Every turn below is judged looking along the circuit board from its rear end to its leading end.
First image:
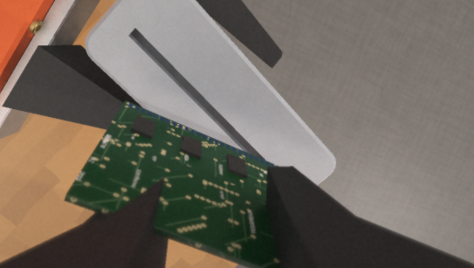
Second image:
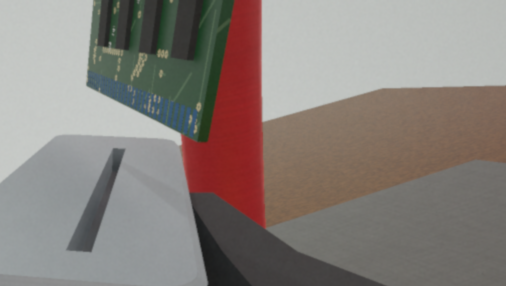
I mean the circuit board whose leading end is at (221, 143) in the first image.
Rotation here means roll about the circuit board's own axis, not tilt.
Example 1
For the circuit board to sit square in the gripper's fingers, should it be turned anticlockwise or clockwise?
anticlockwise
